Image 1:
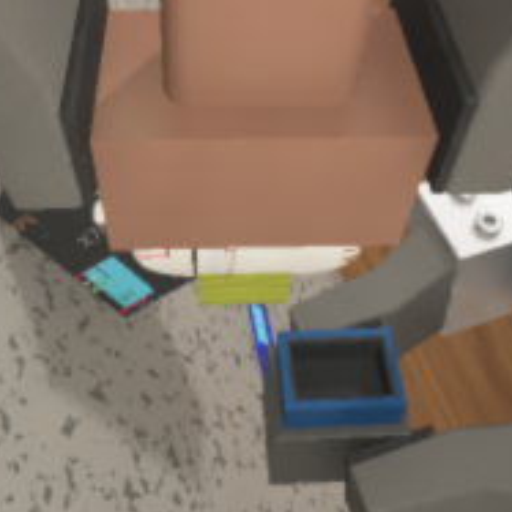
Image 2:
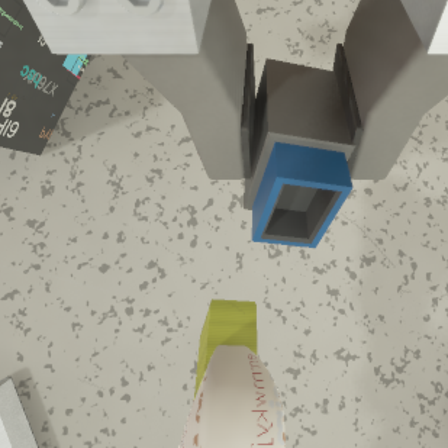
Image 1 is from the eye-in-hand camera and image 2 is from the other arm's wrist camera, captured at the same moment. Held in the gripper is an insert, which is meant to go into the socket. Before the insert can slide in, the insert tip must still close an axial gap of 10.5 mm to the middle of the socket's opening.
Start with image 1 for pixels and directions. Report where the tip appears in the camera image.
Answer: (241, 283)
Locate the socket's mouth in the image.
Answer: (339, 367)
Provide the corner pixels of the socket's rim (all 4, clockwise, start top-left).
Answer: (290, 342), (380, 339), (392, 393), (296, 397)
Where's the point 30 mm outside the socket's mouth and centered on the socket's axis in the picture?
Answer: (366, 262)
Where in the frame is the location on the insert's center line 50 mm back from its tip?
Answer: (260, 35)
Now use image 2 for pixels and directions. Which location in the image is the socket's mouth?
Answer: (298, 216)
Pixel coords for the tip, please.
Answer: (226, 317)
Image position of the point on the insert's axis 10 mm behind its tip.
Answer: (223, 393)
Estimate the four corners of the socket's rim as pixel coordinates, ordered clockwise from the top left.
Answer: (285, 186), (337, 193), (309, 242), (264, 237)
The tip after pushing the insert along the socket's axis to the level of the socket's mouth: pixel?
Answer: (230, 255)
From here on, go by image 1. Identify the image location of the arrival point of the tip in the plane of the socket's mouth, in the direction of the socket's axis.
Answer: (240, 316)
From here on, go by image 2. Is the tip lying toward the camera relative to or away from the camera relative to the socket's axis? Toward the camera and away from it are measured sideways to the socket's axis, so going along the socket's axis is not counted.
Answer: away
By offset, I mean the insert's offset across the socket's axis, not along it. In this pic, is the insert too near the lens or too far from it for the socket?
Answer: Too far
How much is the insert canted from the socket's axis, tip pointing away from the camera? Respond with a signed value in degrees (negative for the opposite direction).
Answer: 1.5
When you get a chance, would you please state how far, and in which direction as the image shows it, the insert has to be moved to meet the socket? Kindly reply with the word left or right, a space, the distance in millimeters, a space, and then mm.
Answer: right 11.8 mm
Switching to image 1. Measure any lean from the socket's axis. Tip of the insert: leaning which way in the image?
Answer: Left
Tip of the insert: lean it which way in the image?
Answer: Right
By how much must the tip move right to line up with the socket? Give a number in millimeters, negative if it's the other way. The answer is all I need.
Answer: 16.3
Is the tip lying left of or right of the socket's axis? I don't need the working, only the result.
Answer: left
